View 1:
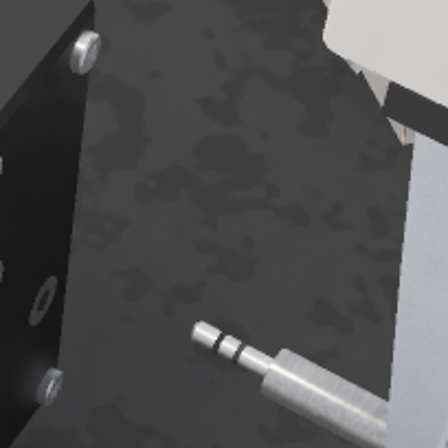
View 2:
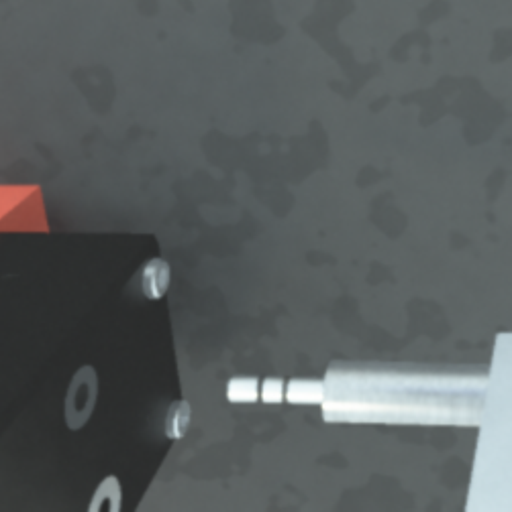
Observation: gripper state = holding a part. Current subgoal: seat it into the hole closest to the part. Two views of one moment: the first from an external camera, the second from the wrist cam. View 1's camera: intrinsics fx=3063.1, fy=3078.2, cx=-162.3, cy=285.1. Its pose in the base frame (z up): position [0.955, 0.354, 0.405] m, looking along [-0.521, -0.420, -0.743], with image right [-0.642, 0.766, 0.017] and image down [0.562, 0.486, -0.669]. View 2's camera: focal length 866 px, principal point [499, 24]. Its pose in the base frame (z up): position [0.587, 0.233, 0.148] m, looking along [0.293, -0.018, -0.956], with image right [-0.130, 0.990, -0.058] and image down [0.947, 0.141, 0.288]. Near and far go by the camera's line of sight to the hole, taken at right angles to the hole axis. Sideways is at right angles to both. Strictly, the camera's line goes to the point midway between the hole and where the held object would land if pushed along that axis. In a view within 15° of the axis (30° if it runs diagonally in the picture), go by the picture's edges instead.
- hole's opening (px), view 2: [81, 397]
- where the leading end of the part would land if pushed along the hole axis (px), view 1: [59, 268]
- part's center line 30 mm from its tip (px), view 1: [365, 420]
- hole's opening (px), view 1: [43, 300]
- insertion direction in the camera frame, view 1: [-0.85, -0.40, 0.34]
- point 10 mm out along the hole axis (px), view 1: [99, 326]
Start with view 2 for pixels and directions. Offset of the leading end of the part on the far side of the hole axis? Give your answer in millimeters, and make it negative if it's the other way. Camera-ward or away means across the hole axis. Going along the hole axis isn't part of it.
-5.3
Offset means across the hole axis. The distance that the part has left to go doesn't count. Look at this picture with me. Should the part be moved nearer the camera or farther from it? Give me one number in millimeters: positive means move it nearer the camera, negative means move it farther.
-5.3 mm
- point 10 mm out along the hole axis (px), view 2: [147, 398]
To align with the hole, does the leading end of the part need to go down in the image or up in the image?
down
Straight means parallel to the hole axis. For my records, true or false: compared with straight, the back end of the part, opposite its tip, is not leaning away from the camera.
False
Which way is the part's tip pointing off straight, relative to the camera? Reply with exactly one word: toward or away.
toward
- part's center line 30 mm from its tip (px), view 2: [443, 393]
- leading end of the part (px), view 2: [229, 387]
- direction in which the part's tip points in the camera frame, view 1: [-0.83, -0.45, 0.33]
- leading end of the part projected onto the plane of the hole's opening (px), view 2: [65, 383]
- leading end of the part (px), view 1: [194, 329]
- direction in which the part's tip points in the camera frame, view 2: [-1.00, -0.02, 0.01]
